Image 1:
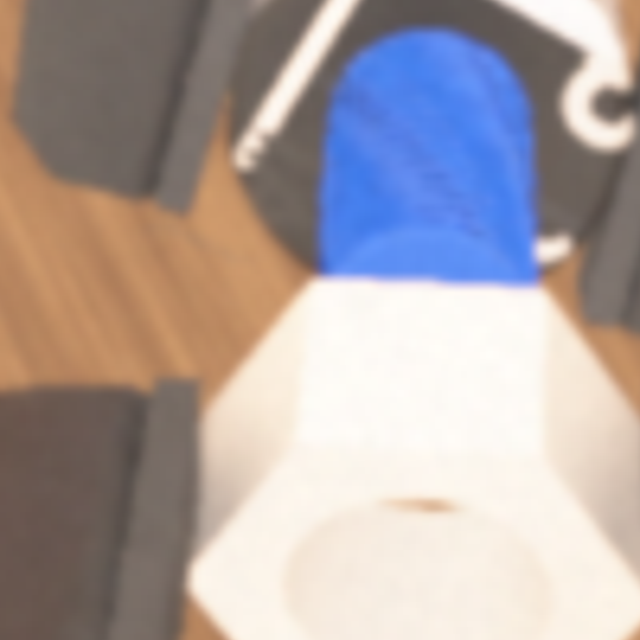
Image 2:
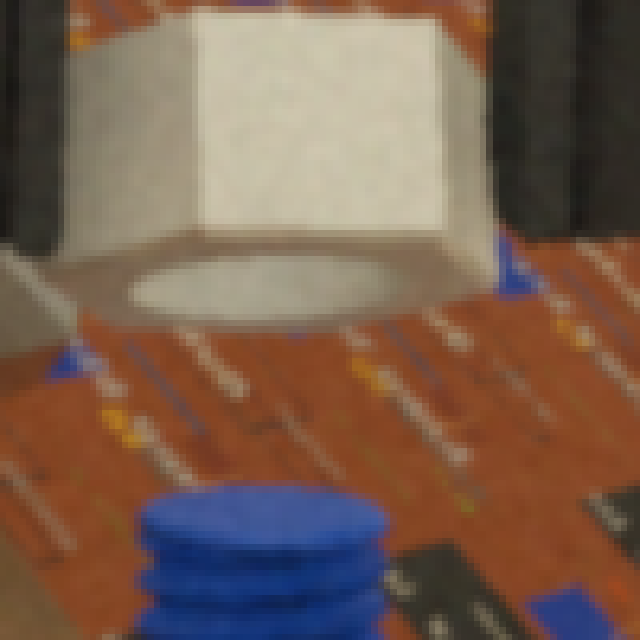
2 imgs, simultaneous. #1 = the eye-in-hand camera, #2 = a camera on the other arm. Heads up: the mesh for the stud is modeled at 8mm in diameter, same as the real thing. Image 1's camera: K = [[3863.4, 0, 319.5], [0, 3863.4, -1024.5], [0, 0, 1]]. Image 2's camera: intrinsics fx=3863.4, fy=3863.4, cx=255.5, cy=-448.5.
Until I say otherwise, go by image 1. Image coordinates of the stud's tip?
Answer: (429, 335)
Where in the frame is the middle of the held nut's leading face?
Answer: (428, 420)
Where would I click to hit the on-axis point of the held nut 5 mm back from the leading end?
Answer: (420, 545)
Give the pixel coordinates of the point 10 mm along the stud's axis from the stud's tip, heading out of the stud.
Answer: (430, 480)
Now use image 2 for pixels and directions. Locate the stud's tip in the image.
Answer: (263, 510)
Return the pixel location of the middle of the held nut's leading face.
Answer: (270, 288)
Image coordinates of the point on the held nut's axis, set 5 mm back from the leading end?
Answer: (264, 129)
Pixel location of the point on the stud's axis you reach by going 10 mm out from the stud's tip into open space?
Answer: (266, 182)
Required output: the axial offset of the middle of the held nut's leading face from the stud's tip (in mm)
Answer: 6.8 mm
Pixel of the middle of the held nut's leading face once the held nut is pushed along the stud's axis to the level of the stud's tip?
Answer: (267, 512)
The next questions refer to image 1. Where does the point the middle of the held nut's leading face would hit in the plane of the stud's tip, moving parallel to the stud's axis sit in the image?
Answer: (428, 324)
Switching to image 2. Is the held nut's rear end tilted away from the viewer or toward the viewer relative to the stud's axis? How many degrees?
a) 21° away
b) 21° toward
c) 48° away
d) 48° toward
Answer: a
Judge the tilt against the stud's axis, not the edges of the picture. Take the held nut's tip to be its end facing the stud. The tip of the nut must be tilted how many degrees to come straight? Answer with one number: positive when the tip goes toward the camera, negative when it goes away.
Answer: -21°
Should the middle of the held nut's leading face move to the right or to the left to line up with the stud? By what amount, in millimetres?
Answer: left, 0.1 mm
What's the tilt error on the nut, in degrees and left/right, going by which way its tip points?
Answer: 3° right
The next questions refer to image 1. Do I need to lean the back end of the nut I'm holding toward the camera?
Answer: Yes.
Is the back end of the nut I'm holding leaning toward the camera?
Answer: No.
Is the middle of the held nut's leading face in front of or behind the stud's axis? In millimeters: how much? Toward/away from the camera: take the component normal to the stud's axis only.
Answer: in front, 0.4 mm
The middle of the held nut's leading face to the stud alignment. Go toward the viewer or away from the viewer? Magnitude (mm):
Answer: away, 0.4 mm
